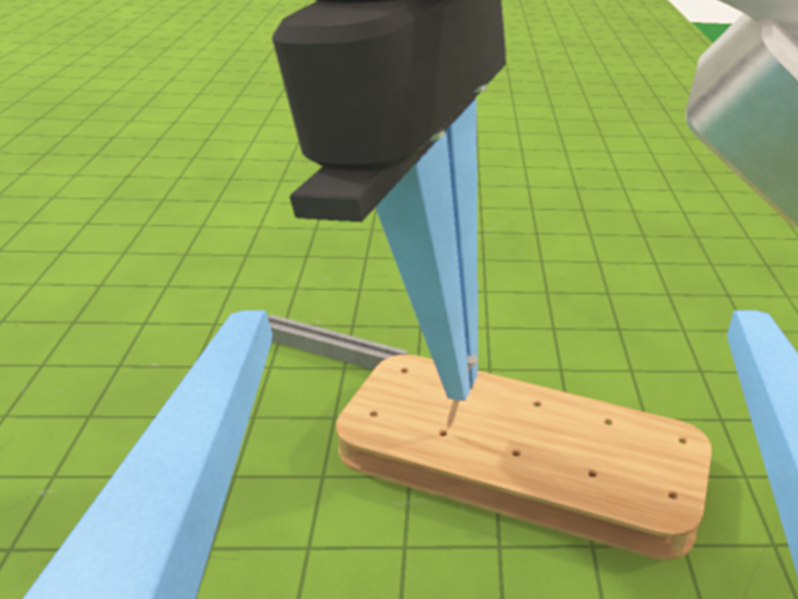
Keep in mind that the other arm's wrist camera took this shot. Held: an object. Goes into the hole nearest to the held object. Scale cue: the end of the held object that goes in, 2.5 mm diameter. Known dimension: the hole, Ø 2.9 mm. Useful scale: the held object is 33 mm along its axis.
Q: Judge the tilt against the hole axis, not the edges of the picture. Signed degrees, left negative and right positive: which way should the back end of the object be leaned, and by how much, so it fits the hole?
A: -12°
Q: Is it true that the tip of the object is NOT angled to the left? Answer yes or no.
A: no
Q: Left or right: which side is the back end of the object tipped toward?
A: Right
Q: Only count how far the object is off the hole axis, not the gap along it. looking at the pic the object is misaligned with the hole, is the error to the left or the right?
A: to the right
